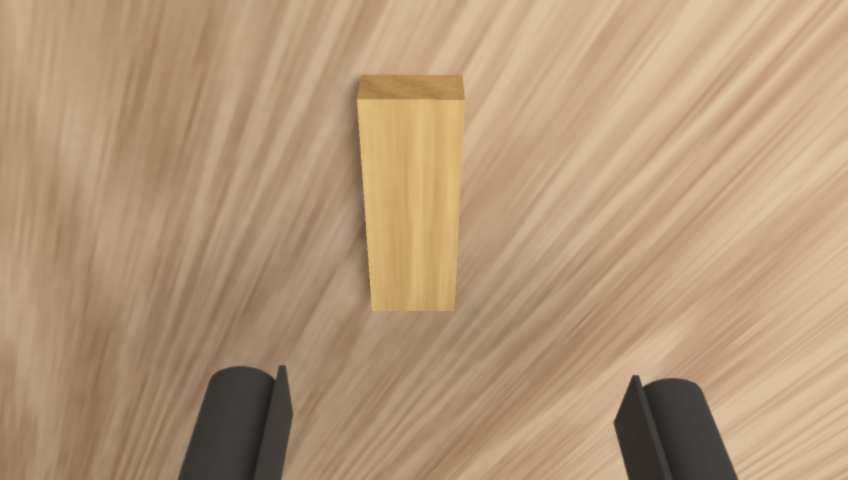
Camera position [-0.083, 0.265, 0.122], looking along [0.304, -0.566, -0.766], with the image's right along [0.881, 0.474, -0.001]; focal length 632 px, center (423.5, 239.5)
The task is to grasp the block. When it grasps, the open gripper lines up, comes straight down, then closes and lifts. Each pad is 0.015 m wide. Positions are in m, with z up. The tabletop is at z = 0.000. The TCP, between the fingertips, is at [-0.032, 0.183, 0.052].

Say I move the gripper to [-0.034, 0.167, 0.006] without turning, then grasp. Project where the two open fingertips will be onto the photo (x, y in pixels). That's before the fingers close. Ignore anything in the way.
[289, 273] and [531, 280]

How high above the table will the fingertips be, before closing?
0.006 m

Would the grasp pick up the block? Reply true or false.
true
